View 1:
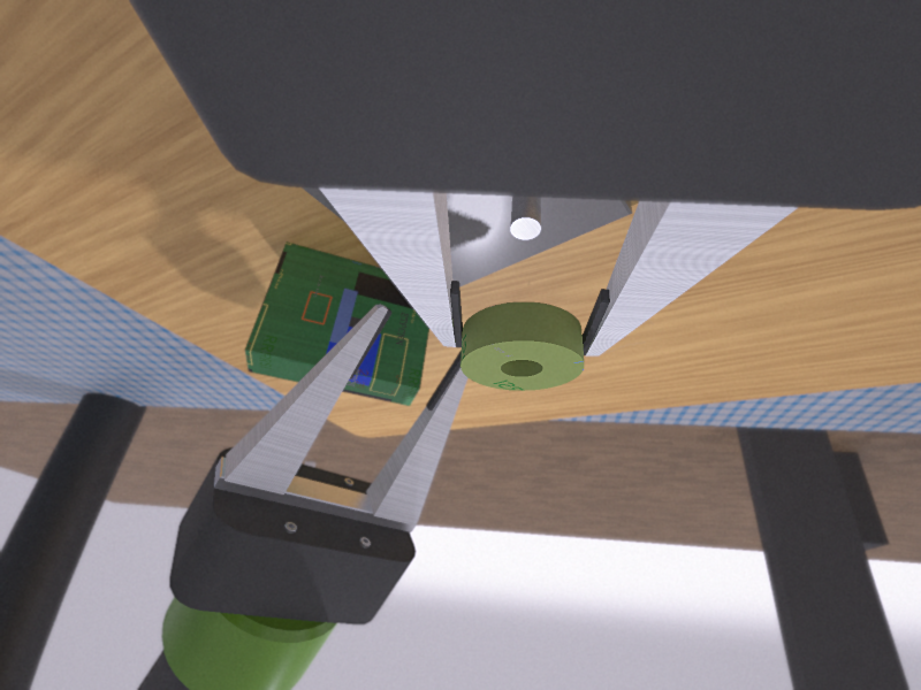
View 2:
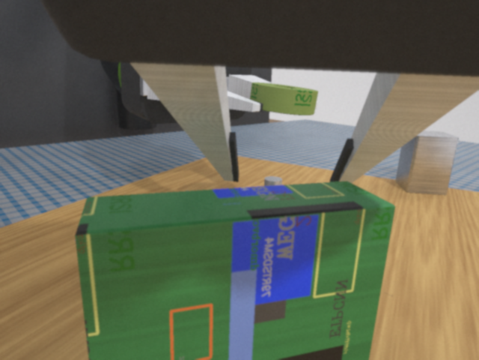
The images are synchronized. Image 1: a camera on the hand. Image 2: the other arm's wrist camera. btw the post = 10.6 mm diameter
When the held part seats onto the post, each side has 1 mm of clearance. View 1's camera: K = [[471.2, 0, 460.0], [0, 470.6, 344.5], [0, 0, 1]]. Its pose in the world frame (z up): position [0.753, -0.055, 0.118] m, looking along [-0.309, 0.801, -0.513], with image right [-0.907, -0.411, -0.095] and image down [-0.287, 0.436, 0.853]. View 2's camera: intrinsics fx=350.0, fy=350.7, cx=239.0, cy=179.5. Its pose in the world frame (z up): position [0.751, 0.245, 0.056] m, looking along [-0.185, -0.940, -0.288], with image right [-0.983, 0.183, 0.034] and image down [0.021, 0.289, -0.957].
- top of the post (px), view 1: [525, 229]
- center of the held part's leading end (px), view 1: [521, 332]
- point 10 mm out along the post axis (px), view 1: [524, 250]
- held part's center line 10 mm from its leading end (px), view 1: [521, 361]
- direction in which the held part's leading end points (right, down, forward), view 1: [0.05, -0.89, 0.45]
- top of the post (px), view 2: [273, 178]
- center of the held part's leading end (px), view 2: [281, 109]
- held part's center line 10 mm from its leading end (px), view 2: [284, 91]
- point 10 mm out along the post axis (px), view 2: [274, 162]
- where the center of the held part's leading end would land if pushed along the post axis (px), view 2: [276, 180]
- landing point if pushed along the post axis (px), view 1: [524, 235]
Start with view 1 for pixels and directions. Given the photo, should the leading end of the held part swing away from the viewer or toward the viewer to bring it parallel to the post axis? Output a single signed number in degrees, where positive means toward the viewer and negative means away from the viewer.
-5
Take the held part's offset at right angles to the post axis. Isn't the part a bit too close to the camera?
No
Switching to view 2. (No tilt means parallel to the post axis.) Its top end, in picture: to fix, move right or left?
left
